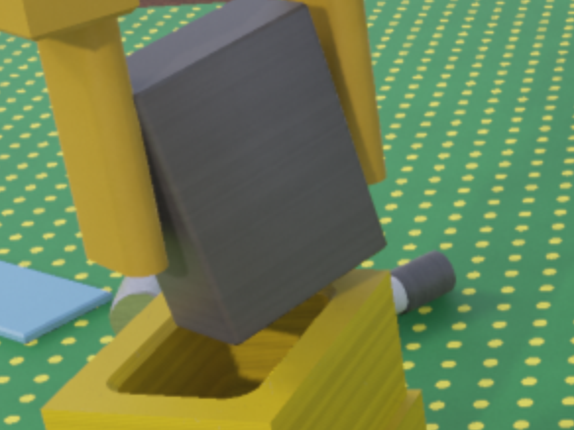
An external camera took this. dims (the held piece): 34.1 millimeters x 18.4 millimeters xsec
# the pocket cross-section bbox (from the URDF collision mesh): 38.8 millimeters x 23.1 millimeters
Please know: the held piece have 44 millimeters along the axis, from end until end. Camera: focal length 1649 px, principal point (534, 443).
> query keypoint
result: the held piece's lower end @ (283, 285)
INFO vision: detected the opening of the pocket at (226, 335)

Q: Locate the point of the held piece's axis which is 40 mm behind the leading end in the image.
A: (199, 64)
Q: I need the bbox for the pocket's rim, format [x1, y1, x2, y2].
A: [107, 282, 334, 395]
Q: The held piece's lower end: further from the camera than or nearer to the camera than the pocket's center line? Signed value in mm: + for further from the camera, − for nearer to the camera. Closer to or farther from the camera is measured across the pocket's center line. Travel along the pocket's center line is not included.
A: 8
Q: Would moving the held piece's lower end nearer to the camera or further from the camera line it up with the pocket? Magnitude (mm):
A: Nearer, 8 mm
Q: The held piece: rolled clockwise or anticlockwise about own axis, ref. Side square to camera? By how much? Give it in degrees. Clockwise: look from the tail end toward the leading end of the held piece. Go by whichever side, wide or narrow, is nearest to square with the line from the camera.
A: Anticlockwise, 29°
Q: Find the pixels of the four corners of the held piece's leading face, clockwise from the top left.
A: (177, 325), (324, 231), (386, 247), (237, 346)
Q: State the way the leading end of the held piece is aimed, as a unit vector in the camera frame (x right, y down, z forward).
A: [0.24, 0.81, 0.54]
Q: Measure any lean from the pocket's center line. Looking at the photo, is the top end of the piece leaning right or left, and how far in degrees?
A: Left, 10°
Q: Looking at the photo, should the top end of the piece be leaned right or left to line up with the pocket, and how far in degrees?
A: Right, 10°
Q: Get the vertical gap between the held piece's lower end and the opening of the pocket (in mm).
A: 3 mm
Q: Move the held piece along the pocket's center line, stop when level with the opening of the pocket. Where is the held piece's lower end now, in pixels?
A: (286, 303)
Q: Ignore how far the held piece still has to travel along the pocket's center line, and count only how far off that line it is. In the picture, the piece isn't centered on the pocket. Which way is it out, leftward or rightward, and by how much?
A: Rightward, 11 mm
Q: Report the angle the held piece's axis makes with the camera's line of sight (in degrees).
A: 65°
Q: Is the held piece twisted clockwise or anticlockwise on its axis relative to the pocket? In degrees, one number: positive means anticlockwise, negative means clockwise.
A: -30
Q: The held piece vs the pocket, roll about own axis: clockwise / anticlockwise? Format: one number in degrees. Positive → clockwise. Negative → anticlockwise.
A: 30
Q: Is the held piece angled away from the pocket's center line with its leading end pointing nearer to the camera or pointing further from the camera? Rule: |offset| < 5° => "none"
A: none
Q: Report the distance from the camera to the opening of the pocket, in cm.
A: 27.5 cm
